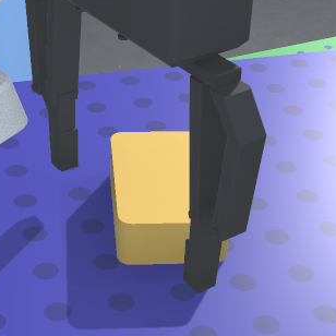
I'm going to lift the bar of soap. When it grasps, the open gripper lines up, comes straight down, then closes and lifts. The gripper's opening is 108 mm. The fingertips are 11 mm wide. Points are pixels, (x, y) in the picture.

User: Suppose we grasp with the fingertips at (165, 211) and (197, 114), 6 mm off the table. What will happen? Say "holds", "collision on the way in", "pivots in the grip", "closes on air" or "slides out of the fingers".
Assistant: collision on the way in
